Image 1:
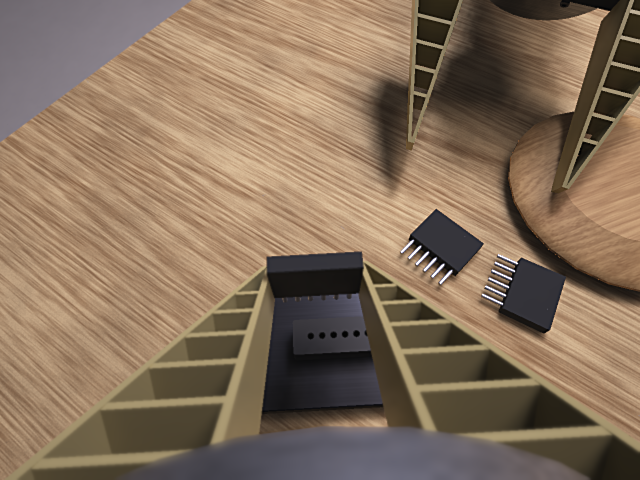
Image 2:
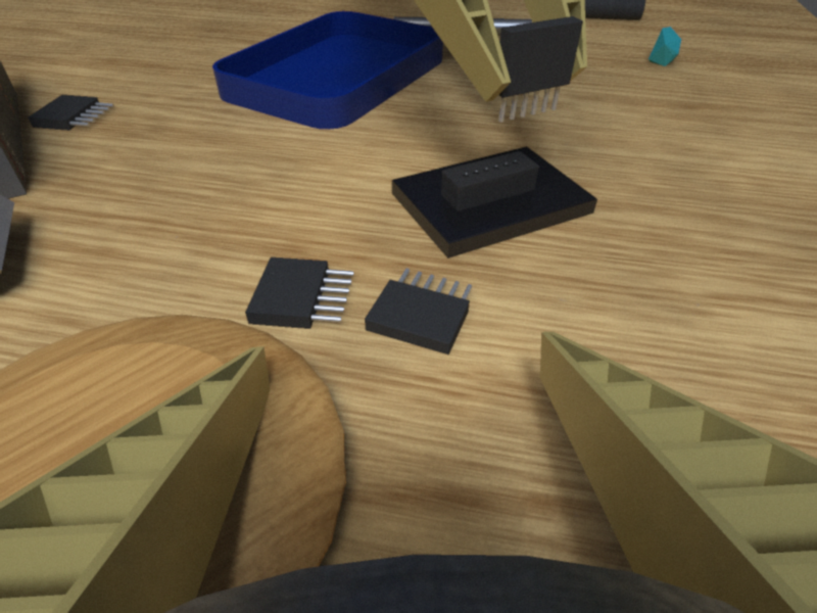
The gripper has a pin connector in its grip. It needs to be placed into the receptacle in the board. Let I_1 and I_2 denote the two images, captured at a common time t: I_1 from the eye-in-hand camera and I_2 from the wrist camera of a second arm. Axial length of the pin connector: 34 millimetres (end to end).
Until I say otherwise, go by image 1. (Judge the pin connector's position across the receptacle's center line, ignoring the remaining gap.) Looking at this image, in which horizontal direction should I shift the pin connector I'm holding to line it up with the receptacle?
To the right.
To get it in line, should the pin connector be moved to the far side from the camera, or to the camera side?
To the camera side, 7 mm.
